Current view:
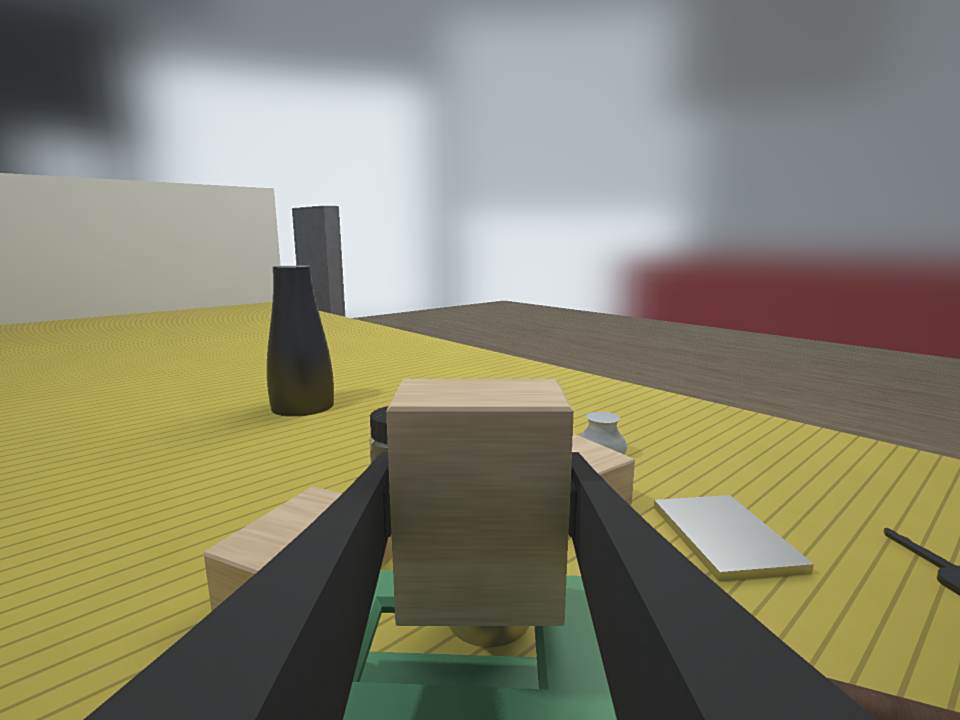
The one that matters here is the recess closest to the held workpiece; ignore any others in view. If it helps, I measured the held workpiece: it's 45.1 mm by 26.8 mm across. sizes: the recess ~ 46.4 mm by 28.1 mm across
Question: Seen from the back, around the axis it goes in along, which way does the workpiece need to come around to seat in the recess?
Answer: Clockwise
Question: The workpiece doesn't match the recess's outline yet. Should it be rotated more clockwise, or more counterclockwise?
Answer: It should be rotated more clockwise.
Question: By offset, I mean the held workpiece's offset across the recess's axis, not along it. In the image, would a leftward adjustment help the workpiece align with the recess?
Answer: Yes
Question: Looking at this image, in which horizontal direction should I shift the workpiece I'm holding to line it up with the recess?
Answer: To the left.
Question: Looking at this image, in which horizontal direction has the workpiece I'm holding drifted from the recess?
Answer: To the right.
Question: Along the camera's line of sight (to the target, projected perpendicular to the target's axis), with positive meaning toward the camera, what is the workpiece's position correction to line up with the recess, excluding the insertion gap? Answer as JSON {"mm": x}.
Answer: {"mm": 9.0}
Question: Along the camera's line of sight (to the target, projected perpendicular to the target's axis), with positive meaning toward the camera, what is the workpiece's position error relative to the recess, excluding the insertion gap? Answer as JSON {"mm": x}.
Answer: {"mm": -9.0}
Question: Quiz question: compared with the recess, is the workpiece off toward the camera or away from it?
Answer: Away from it
